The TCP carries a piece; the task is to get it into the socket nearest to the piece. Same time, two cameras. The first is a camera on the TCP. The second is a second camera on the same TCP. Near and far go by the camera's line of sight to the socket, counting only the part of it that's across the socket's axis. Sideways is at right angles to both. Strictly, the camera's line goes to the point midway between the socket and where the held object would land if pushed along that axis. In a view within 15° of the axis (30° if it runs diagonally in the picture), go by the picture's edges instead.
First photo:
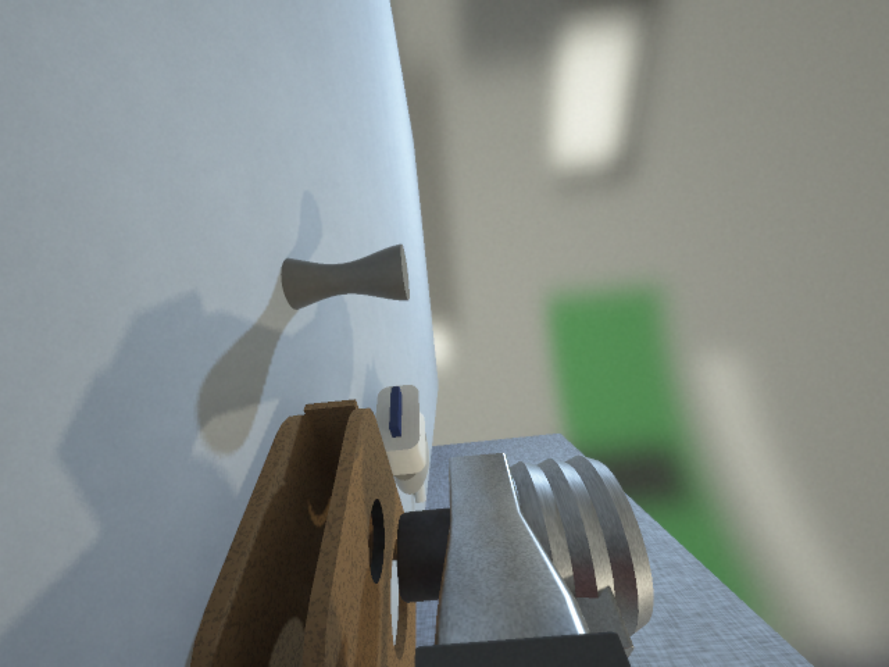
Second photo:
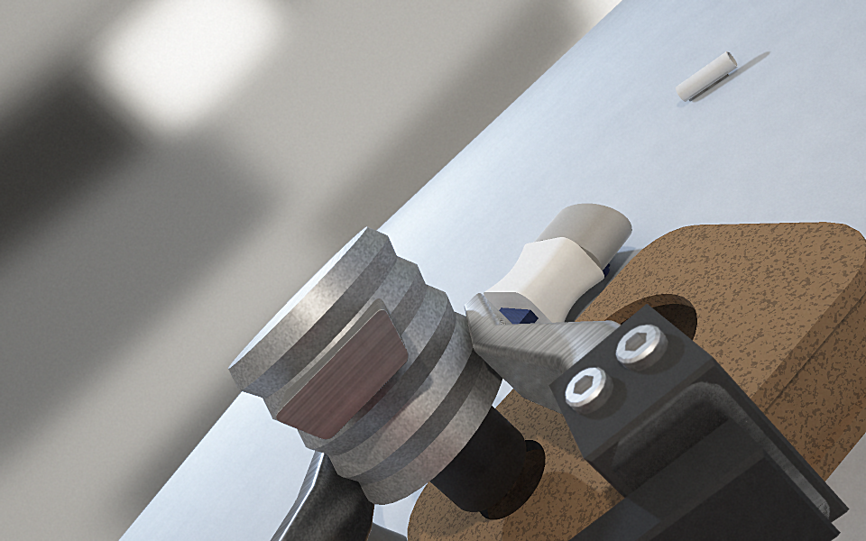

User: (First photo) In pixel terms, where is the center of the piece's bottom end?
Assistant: [402, 555]
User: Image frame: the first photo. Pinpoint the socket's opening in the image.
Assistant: [377, 539]
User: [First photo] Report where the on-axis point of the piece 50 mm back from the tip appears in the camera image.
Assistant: [551, 540]
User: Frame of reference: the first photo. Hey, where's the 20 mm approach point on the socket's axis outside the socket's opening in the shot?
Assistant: [433, 533]
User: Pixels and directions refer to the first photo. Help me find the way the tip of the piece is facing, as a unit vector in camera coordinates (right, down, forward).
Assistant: [-0.99, 0.10, 0.00]
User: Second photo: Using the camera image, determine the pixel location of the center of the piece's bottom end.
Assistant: [491, 470]
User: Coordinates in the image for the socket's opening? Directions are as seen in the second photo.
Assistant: [510, 477]
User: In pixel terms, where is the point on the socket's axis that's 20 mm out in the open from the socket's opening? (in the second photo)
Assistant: [462, 433]
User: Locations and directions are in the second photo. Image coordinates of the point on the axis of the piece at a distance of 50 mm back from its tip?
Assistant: [358, 348]
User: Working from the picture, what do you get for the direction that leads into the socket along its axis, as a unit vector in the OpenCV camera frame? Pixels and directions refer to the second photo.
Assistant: [0.70, 0.69, 0.18]
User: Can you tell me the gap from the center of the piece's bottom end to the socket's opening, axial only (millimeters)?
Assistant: 9.5 mm
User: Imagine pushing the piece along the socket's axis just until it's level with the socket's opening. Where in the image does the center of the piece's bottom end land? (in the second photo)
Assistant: [515, 492]
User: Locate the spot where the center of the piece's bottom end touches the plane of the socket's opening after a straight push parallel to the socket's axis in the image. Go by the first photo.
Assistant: [374, 558]
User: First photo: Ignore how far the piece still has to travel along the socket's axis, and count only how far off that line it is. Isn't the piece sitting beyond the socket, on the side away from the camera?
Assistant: No
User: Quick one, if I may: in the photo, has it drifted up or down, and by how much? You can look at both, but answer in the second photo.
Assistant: Down, 2.0 mm
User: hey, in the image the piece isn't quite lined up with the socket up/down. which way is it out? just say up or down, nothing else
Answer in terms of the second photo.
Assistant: down
